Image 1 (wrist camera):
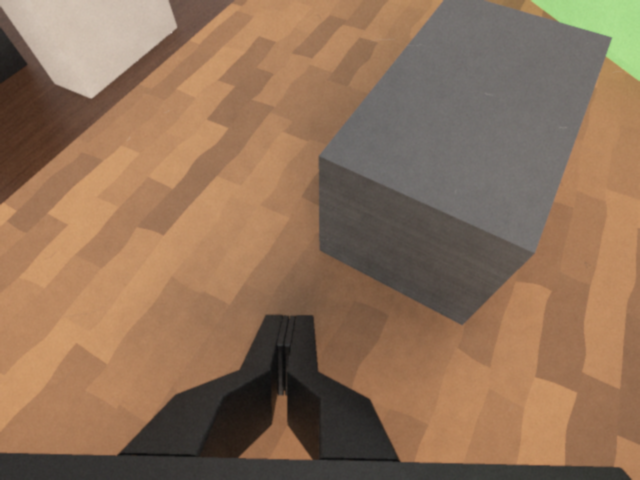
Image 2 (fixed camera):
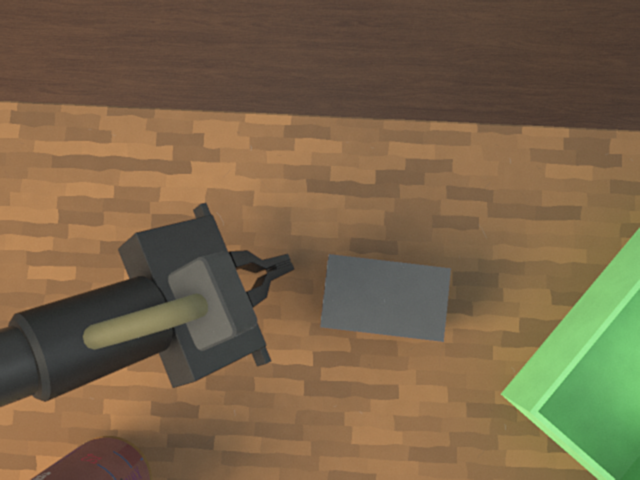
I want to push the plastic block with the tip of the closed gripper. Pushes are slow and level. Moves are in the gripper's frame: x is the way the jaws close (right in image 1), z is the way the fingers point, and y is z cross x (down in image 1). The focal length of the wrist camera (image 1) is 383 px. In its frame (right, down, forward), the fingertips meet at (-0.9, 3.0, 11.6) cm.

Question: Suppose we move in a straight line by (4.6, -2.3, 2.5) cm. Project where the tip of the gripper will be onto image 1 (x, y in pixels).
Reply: (428, 243)

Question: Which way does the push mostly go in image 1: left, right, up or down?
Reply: right

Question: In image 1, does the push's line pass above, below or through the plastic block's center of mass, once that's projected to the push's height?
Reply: Below it

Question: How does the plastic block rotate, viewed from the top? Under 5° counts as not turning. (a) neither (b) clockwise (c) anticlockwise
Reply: c
